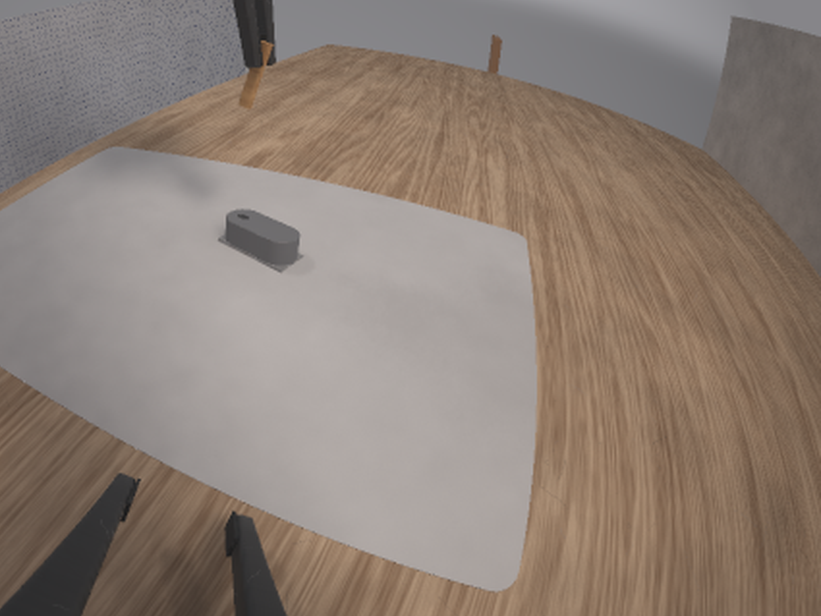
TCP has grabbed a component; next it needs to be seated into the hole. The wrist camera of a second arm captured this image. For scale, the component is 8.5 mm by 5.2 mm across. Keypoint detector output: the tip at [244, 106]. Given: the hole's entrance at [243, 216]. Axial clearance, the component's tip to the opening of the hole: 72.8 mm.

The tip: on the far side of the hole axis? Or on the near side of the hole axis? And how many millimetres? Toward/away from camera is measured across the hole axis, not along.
Unclear from this view: probably between 7.0 mm to the near side and 5.0 mm to the far side. I'd look again from closer, or from another side.

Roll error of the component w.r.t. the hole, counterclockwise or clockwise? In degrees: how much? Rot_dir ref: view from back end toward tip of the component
Unclear from this view: somewhere between 37° clockwise and 24° counterclockwise. A closer look or another angle would help.

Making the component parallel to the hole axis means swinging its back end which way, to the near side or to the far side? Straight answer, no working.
far side

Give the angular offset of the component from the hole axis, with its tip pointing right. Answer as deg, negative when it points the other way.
-15

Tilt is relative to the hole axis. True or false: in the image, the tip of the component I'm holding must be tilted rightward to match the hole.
True
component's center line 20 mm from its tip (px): [255, 74]
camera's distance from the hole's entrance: 28.9 cm
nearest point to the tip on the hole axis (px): [248, 105]
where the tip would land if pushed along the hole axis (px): [240, 218]
